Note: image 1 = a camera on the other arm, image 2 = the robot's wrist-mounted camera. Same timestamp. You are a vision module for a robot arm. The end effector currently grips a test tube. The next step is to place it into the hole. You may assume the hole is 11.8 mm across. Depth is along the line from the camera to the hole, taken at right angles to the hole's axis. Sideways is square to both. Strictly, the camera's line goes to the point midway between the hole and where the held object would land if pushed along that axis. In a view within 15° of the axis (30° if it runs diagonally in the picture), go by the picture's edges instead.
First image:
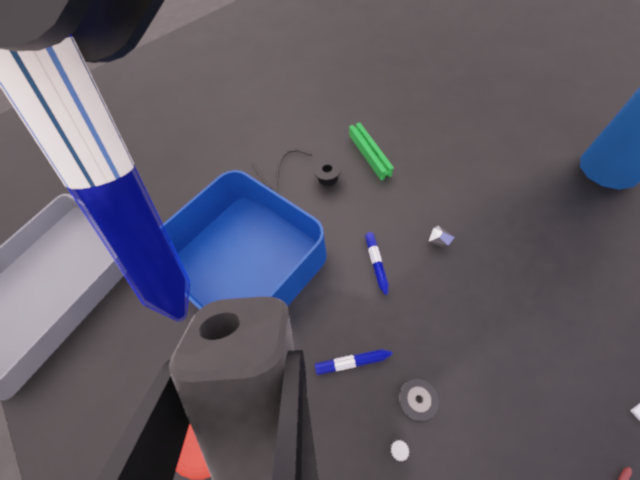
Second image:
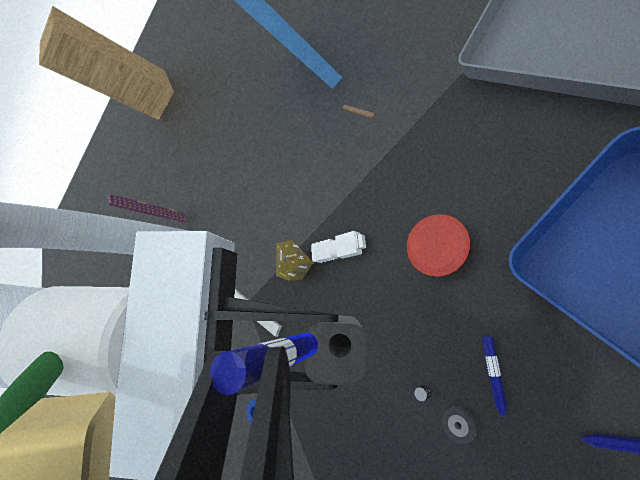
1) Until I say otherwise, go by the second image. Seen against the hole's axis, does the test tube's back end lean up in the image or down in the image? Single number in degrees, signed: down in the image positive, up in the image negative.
-1
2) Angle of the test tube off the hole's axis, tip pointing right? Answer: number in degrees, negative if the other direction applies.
12
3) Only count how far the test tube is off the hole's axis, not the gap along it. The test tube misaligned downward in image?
No
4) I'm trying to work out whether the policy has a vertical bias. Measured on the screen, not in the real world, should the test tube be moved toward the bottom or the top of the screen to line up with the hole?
Bottom
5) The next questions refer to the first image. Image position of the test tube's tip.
(181, 317)
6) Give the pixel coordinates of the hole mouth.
(219, 325)
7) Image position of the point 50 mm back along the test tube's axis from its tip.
(54, 91)
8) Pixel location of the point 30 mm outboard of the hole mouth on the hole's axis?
(193, 231)
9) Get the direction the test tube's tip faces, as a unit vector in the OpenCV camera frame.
[0.10, 0.79, 0.61]
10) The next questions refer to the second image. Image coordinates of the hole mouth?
(339, 345)
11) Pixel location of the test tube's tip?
(313, 342)
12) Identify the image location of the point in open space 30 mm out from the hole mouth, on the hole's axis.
(339, 355)
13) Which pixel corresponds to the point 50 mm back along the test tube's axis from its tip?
(268, 358)
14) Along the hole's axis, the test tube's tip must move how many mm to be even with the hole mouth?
14 mm
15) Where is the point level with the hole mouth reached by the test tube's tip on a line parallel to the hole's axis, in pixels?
(315, 339)
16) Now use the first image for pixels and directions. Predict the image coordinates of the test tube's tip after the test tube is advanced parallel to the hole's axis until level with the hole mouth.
(195, 359)
